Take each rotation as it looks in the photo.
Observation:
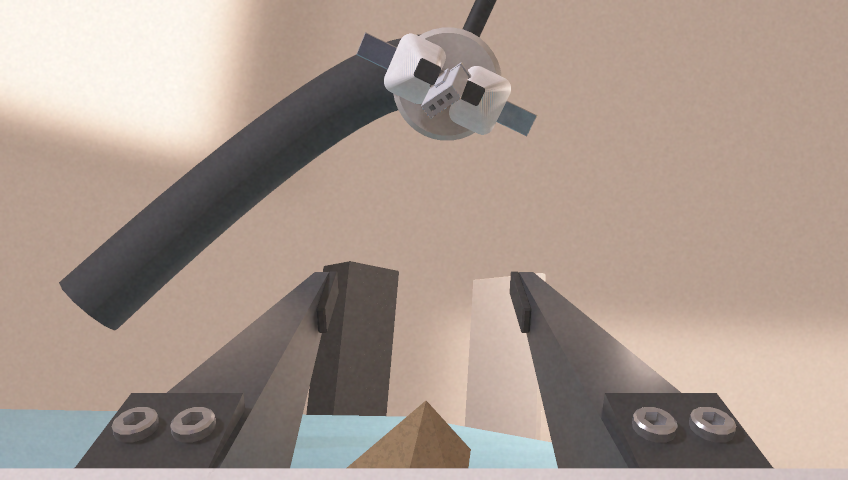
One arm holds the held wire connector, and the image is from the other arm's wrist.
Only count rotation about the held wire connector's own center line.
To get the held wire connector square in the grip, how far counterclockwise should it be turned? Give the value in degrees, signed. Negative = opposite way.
29.6
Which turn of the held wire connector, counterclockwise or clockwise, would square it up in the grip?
Counterclockwise
